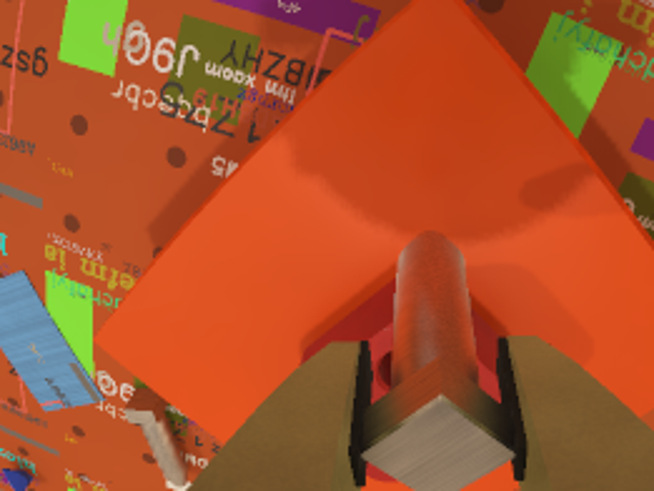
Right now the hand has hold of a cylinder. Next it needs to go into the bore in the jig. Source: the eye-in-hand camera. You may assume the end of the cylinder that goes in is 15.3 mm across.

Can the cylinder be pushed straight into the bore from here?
Not yet. Swing the cylinder's rear end 2° to the left, pivoting on its tip. Shift the cylinder 3.6 mm to the left and 40.6 mm away from the viewer. Then guide it straight in.
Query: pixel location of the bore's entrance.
[408, 373]
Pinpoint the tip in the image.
[430, 246]
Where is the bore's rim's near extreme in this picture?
[410, 349]
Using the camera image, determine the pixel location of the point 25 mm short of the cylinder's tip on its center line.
[432, 307]
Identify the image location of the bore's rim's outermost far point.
[407, 396]
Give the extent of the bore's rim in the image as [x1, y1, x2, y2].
[378, 349, 439, 396]
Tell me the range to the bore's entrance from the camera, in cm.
16.6 cm
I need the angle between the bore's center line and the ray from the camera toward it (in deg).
40°
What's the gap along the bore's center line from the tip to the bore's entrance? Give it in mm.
1.2 mm
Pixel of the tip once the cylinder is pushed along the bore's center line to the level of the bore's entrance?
[430, 244]
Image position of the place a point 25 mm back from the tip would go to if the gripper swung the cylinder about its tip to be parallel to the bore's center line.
[428, 305]
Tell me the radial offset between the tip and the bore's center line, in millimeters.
40.8 mm
